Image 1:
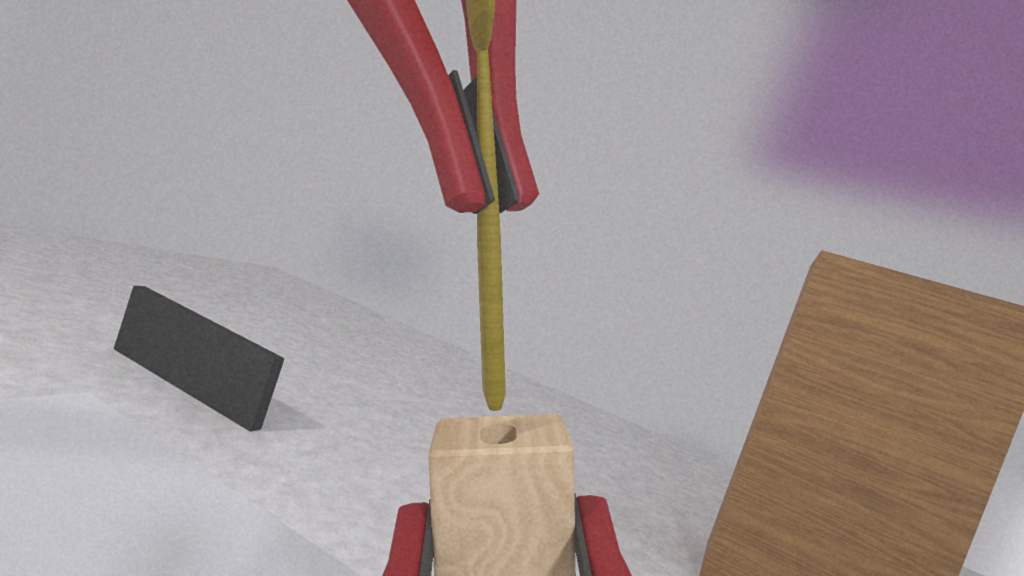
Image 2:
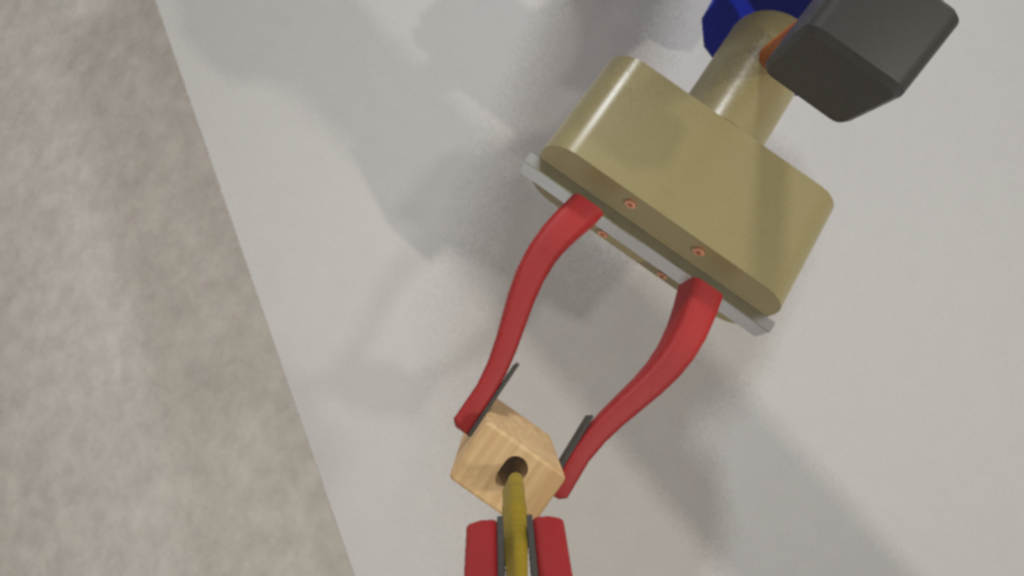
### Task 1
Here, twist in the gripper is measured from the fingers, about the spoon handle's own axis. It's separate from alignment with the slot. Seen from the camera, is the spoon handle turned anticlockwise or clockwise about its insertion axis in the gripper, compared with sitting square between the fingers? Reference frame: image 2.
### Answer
Clockwise

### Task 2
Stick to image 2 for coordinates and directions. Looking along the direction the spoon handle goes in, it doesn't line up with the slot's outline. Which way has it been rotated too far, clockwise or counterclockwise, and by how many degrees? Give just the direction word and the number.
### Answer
counterclockwise 10

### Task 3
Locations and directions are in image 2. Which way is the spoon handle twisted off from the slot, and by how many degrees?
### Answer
Counterclockwise, 10°

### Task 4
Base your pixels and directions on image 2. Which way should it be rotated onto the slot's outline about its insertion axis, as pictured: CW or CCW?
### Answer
CW

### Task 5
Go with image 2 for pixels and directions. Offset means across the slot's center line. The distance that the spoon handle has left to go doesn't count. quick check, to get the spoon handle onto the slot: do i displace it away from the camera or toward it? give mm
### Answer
toward the camera, 1.1 mm
